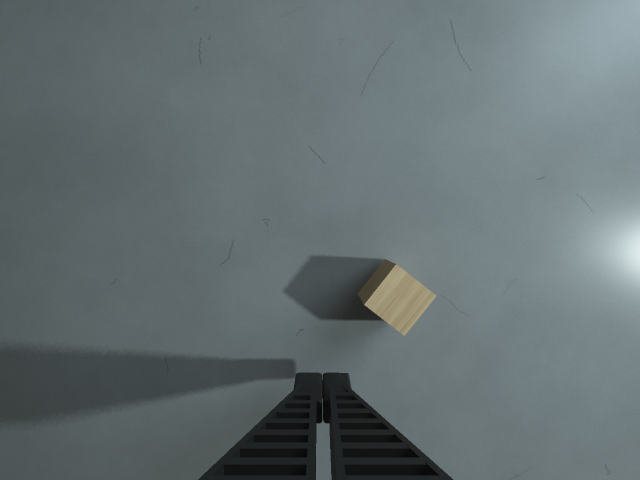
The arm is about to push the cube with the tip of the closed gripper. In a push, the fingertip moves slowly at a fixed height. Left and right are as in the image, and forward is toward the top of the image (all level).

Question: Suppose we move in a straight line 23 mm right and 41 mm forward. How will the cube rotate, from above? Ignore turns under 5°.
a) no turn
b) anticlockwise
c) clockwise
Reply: c

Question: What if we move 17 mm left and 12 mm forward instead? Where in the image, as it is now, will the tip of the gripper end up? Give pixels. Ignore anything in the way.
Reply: (282, 354)

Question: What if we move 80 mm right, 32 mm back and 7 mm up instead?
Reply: (518, 467)

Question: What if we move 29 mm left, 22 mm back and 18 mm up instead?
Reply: (243, 465)

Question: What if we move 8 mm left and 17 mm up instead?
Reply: (301, 406)

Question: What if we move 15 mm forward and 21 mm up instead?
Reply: (323, 369)
